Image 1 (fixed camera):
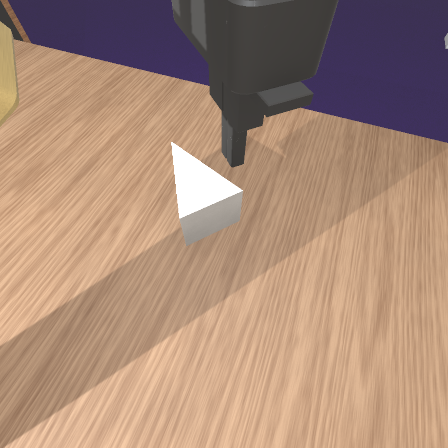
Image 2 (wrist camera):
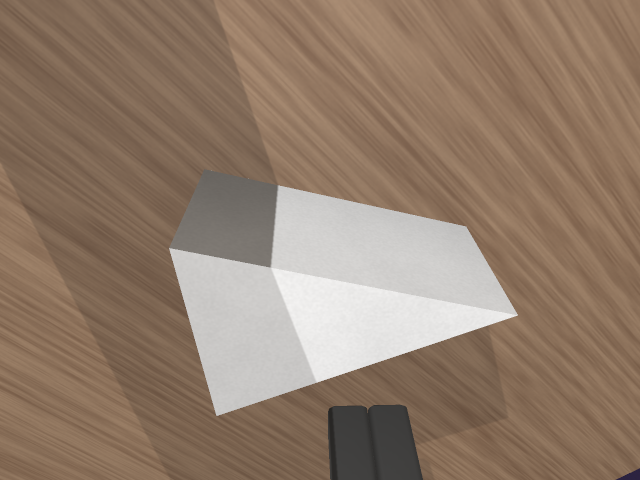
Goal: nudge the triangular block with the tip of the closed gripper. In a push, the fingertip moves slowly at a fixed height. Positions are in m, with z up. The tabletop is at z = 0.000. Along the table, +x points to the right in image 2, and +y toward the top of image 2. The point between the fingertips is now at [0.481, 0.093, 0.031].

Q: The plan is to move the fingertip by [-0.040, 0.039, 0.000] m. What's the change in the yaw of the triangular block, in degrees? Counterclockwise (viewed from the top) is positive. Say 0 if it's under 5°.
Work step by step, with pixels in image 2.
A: The push goes from [366, 415] to [190, 297].
In image 2, it goes mostly left.
The center of mass is at [302, 280]. Projected to the push's height, it's at [302, 311].
The push's line passes below the center of mass.
Pushing left, below the center of mass, turns it clockwise.
Answer: -44
